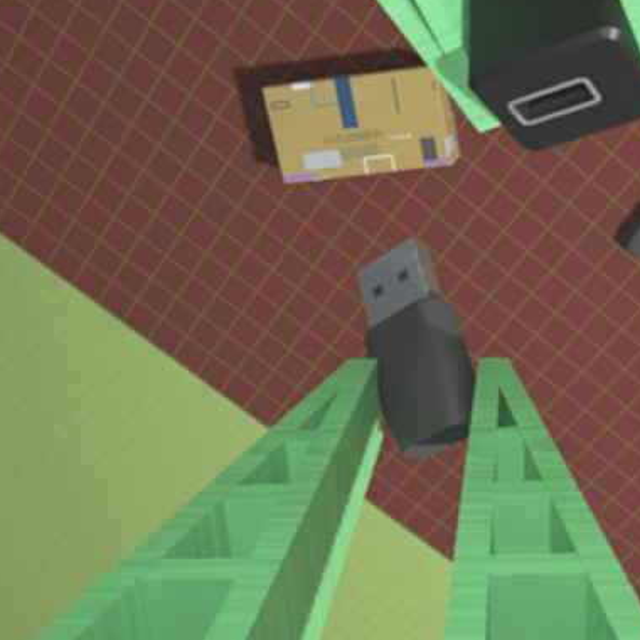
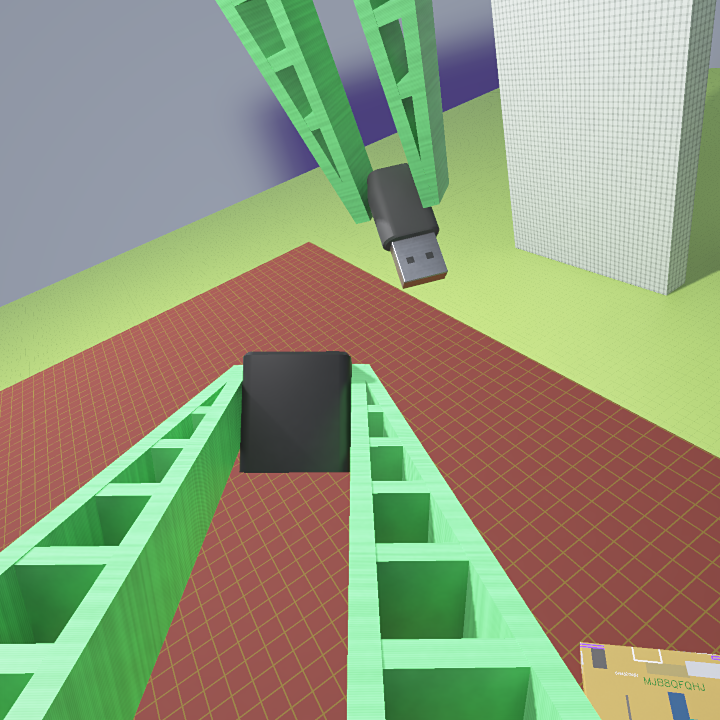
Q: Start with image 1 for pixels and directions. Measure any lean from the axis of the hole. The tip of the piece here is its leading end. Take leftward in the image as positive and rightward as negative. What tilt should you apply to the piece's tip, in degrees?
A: -16°
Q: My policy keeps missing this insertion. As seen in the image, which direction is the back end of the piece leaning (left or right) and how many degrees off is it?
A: Right, 16 degrees
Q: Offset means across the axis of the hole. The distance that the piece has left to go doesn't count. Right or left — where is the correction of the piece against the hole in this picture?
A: Right
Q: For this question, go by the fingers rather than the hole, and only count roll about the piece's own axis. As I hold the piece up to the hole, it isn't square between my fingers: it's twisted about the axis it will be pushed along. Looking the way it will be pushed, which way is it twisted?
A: Counterclockwise
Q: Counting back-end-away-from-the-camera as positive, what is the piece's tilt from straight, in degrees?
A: -4 degrees
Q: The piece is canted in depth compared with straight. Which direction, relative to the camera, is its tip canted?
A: Away from the camera
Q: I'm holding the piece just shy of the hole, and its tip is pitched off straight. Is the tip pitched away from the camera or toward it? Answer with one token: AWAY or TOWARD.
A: AWAY
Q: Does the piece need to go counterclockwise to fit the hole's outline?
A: No
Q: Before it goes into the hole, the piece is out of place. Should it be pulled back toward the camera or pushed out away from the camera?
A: Pulled back
